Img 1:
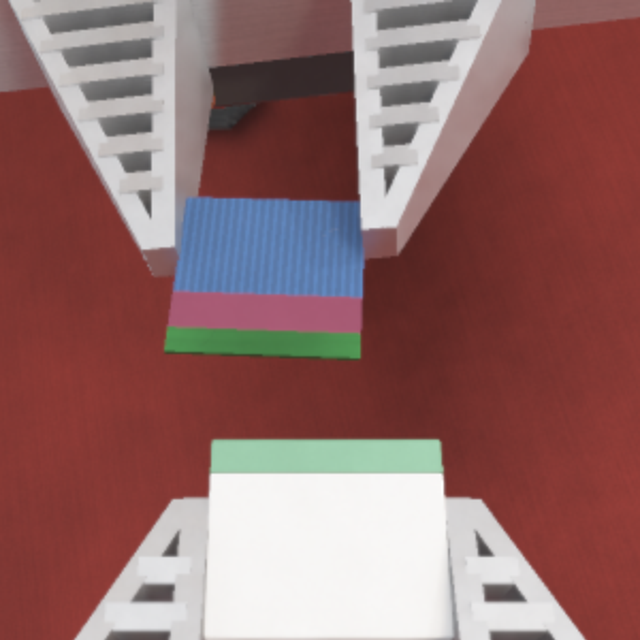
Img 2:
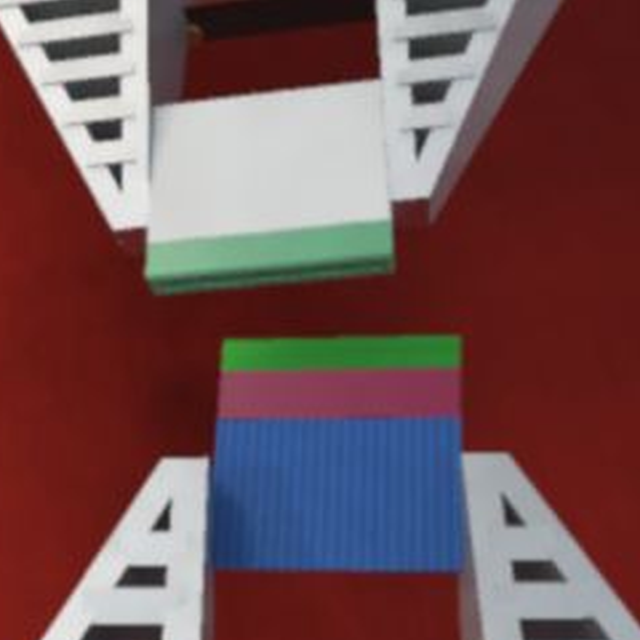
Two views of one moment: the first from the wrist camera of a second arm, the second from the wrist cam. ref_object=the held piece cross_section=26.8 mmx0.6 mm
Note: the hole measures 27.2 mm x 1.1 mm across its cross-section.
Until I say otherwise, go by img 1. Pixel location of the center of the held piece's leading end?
(261, 355)
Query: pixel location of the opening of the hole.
(325, 445)
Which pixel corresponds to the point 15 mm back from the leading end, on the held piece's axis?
(269, 267)
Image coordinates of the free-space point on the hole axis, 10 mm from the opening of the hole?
(324, 381)
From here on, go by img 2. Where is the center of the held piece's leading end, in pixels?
(339, 339)
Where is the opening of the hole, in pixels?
(269, 276)
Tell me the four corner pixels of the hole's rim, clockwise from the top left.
(161, 284), (379, 263), (380, 268), (163, 289)
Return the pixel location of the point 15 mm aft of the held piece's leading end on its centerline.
(336, 461)
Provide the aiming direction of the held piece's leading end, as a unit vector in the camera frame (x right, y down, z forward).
[0.05, -0.93, 0.38]
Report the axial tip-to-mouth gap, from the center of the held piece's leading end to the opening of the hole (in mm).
11.7
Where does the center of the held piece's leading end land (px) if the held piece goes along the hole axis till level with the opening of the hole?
(336, 252)
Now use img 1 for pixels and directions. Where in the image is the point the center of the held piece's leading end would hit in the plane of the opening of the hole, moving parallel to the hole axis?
(260, 432)
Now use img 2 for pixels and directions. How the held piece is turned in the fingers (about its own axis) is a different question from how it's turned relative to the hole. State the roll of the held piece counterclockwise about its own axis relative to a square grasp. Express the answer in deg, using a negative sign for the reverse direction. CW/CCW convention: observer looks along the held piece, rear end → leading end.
+6
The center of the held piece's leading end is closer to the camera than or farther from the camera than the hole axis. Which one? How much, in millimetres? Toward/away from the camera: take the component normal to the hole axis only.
4.8 mm closer
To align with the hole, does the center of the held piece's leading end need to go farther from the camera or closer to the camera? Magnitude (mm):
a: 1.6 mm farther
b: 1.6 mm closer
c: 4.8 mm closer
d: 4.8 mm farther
d
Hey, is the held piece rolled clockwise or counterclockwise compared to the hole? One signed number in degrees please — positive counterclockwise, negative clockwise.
-1
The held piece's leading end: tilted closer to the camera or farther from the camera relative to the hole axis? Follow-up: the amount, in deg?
1° closer
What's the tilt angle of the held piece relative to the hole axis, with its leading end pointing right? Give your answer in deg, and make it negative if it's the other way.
+3
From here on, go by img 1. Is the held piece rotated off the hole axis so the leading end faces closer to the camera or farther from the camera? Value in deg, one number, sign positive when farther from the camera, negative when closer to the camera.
0
